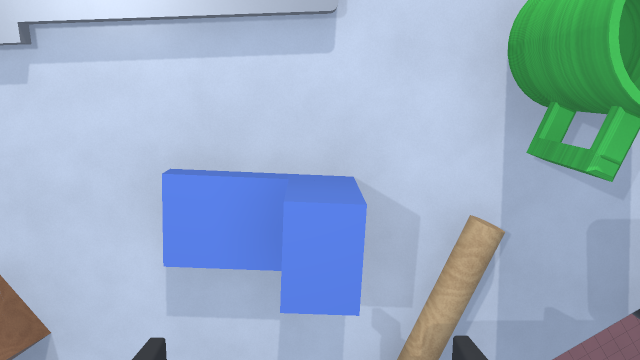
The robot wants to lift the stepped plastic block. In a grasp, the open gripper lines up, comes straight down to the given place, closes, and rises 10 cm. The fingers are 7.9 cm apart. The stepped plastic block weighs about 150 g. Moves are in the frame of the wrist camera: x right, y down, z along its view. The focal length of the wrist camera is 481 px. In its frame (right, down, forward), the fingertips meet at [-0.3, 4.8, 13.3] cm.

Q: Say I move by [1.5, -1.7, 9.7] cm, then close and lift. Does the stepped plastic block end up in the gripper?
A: Yes

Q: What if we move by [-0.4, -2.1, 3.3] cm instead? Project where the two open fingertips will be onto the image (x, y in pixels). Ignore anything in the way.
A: [184, 258] and [412, 257]
